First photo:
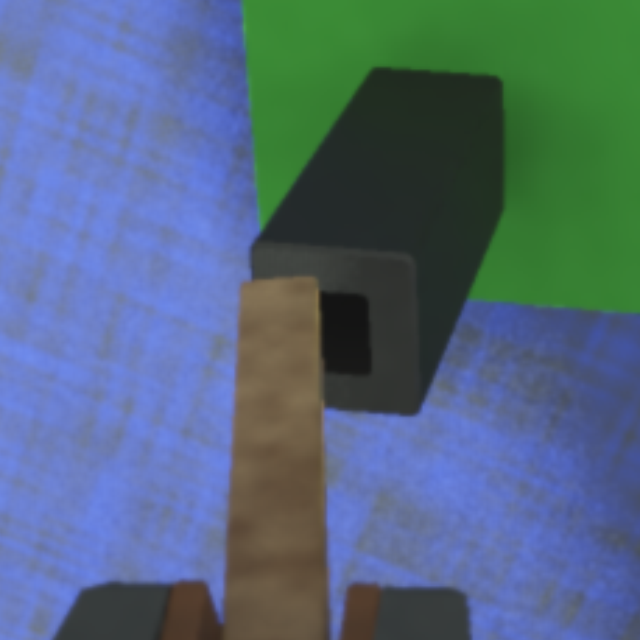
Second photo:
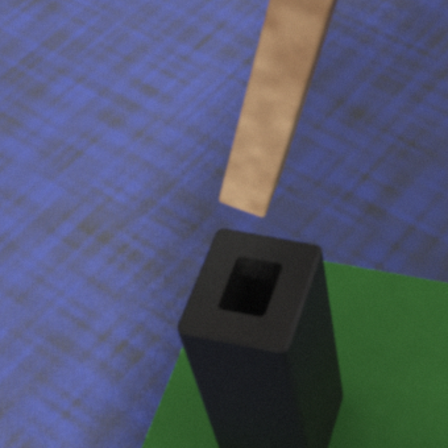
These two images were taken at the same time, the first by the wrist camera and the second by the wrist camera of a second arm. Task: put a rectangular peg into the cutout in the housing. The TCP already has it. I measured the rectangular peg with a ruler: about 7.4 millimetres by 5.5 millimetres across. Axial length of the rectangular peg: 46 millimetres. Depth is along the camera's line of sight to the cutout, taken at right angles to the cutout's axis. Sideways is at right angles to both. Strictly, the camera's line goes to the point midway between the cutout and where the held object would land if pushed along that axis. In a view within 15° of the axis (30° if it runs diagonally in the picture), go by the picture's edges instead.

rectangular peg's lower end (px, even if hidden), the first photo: [281, 320]
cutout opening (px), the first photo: [335, 333]
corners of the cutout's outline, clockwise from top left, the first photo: [297, 288], [368, 294], [372, 376], [303, 370]
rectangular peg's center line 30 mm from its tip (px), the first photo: [279, 583]
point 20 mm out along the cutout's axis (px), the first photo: [253, 486]
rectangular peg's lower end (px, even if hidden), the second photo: [250, 187]
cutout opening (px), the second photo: [250, 286]
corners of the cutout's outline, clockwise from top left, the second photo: [237, 255], [283, 263], [264, 317], [216, 308]
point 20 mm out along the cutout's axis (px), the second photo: [223, 175]
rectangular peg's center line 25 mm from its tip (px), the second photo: [293, 37]
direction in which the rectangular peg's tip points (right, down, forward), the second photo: [-0.26, 0.55, 0.80]
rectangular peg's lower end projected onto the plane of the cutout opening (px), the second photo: [261, 237]
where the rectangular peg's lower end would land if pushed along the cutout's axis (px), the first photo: [319, 256]
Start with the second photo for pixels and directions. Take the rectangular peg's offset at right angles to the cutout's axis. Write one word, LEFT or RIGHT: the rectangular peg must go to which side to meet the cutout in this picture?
LEFT
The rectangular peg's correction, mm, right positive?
-2.5 mm
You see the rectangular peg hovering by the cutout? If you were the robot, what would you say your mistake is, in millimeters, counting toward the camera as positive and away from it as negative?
-6.6 mm
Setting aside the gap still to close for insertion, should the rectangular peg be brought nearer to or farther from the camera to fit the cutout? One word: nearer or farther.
nearer
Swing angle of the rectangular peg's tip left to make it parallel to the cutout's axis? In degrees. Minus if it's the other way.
-16.2
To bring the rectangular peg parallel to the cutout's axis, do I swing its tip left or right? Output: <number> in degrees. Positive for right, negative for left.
16.2
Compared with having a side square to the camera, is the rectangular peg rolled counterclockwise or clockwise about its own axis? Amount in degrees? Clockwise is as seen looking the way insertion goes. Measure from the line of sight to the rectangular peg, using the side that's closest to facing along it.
clockwise, 5.1°
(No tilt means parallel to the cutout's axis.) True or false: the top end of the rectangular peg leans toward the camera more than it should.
True
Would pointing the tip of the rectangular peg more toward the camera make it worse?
No
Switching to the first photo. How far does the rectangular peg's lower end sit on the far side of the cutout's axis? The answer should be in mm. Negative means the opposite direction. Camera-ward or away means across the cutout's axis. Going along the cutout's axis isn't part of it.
-5.8
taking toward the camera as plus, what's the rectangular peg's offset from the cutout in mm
+5.8 mm
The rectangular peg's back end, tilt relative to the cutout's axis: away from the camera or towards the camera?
towards
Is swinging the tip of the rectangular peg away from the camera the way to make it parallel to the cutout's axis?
no
